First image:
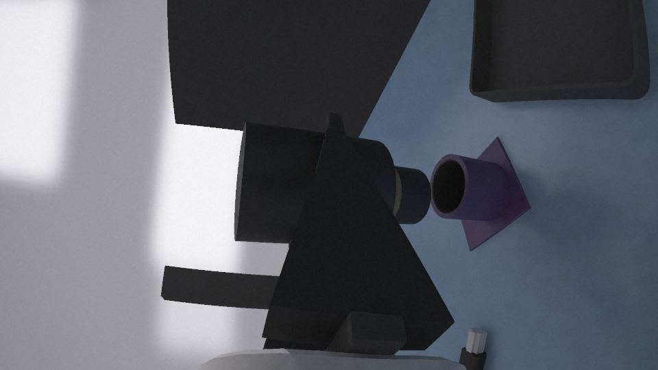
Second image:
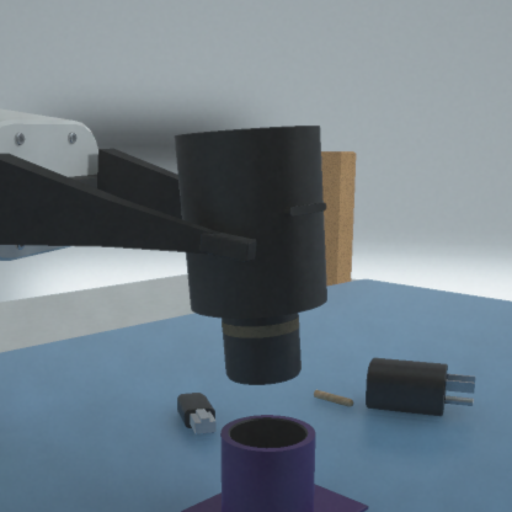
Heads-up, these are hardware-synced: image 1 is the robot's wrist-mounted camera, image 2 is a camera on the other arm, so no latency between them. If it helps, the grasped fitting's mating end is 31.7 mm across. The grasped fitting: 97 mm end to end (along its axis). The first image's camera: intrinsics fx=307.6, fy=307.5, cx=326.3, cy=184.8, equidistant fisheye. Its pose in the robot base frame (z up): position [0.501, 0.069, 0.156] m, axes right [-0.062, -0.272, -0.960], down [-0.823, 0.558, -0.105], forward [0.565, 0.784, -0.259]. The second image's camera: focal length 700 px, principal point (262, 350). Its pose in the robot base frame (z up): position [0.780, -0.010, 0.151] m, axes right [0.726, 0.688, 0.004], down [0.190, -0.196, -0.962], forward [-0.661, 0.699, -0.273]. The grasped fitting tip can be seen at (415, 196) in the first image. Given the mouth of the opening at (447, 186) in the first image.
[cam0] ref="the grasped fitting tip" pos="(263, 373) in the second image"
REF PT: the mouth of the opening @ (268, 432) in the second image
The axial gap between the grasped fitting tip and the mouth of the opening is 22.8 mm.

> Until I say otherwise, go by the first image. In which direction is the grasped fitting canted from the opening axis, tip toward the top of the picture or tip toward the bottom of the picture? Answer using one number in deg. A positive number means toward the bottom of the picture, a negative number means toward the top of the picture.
-1
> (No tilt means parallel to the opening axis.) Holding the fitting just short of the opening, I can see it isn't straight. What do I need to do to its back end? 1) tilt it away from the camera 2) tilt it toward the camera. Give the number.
1
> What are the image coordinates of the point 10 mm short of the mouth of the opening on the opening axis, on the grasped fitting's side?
(434, 184)
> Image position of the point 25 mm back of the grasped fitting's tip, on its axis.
(377, 193)
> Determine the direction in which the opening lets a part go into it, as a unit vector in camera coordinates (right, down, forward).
[0.96, 0.11, 0.26]
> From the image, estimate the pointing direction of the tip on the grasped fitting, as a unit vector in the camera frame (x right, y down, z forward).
[0.94, 0.09, 0.32]
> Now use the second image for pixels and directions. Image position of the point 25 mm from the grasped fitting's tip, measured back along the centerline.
(259, 315)
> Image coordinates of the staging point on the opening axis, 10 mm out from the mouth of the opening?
(268, 409)
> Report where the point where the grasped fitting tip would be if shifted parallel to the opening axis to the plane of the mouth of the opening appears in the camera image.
(263, 424)
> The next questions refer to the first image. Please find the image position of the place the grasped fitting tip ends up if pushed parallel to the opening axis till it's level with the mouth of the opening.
(446, 200)
